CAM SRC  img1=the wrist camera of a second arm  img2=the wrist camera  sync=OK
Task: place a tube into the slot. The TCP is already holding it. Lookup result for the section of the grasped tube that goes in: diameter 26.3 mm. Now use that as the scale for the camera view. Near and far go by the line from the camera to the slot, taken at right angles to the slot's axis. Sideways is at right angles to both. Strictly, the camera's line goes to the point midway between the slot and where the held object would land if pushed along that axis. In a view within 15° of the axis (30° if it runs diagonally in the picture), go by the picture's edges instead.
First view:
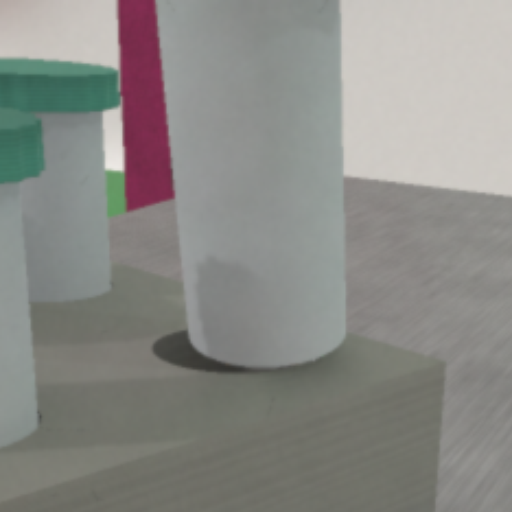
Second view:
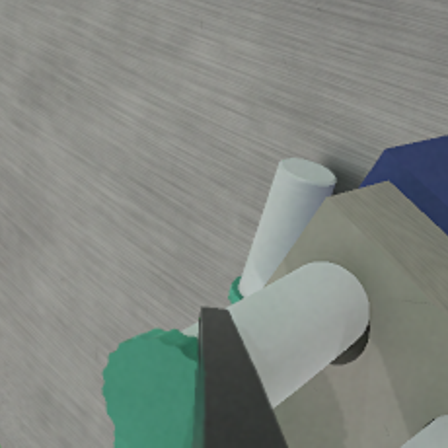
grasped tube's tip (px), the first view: [268, 336]
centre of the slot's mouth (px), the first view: [233, 348]
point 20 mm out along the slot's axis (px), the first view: [232, 230]
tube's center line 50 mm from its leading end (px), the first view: [250, 22]
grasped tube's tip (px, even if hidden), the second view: [327, 304]
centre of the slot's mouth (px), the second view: [329, 321]
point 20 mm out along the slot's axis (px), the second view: [284, 341]
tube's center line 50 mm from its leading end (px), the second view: [225, 372]
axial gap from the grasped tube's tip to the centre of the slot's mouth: 2.9 mm
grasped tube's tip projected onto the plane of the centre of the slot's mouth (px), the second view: [333, 302]
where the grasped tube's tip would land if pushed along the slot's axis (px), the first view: [268, 353]
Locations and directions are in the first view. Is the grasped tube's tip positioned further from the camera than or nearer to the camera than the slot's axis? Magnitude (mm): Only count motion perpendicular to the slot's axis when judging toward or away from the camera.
nearer, 2.3 mm
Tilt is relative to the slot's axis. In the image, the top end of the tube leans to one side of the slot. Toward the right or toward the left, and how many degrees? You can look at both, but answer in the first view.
Toward the left, 4°
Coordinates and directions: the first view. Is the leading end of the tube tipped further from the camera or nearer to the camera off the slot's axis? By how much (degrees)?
further, 9°
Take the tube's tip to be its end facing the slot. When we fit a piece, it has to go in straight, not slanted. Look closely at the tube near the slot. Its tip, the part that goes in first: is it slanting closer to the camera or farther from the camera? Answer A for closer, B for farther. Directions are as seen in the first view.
B
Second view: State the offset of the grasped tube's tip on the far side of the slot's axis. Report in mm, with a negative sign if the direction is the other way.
-4.3
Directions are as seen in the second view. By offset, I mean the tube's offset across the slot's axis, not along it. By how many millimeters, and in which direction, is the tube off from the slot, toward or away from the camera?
4.3 mm toward the camera
